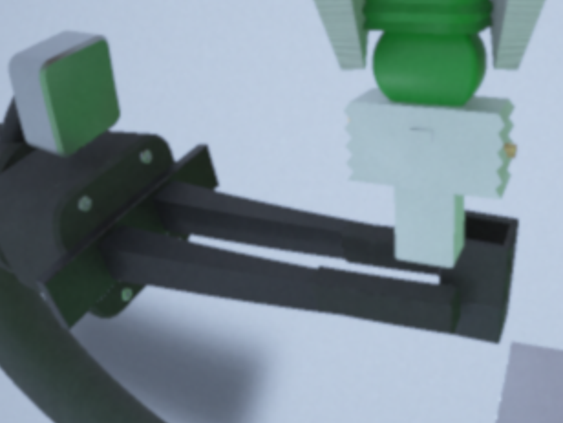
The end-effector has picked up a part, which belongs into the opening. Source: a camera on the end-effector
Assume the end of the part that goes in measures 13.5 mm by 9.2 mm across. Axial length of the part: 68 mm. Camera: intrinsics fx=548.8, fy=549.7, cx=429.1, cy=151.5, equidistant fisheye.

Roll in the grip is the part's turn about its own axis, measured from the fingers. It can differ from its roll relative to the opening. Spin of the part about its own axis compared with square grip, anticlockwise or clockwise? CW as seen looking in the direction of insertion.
clockwise
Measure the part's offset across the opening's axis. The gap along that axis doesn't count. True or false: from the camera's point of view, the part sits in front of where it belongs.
True
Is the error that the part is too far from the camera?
No
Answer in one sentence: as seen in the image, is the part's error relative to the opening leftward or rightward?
Its error is leftward.
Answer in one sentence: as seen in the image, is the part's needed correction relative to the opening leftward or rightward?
Its needed correction is rightward.
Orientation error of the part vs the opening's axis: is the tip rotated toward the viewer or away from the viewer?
toward
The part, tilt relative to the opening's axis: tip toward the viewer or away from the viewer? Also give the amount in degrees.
9° toward
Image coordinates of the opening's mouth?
[480, 227]
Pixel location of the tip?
[430, 253]
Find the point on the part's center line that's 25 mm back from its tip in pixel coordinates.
[430, 153]
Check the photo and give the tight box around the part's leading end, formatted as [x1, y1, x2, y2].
[397, 240, 461, 267]
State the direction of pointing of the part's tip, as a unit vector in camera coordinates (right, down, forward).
[0.00, 0.94, 0.35]
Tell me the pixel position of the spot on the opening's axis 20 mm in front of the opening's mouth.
[484, 158]
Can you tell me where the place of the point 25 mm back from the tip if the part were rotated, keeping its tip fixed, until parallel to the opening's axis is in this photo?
[430, 161]
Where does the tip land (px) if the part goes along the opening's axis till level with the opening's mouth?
[430, 257]
